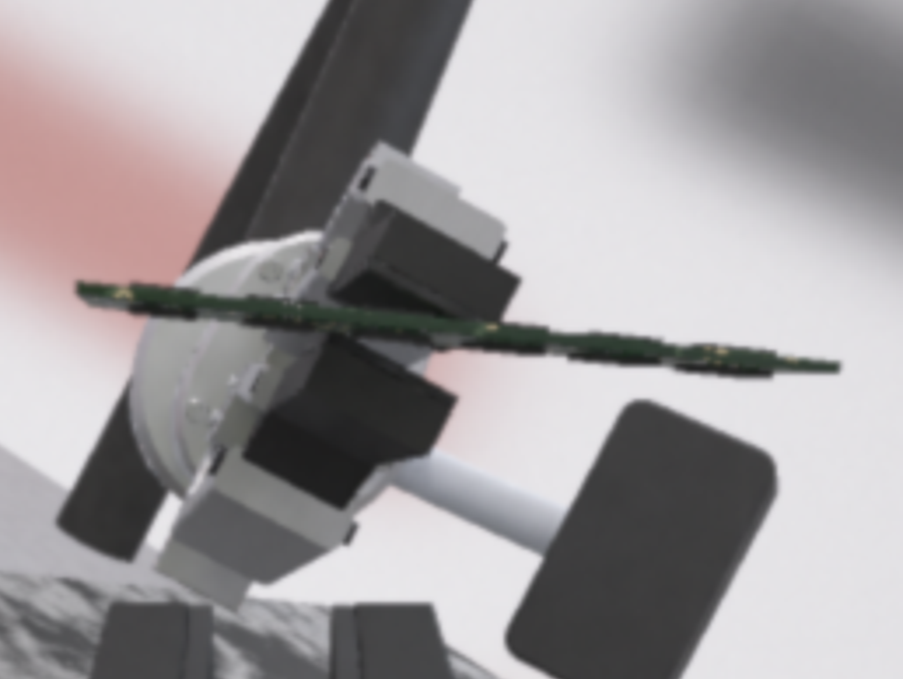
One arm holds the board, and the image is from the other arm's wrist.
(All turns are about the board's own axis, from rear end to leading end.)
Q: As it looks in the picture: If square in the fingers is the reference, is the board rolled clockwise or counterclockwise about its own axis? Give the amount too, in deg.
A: Counterclockwise, 22°
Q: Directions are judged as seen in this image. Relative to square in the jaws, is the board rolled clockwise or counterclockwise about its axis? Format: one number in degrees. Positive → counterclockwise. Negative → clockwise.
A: 22
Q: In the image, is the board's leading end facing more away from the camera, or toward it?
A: Toward
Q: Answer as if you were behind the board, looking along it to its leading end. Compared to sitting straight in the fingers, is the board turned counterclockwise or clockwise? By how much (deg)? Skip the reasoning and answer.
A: Clockwise, 22°
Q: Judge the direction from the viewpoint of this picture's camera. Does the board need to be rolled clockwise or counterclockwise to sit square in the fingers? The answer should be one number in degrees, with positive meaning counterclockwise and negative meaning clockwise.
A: -22
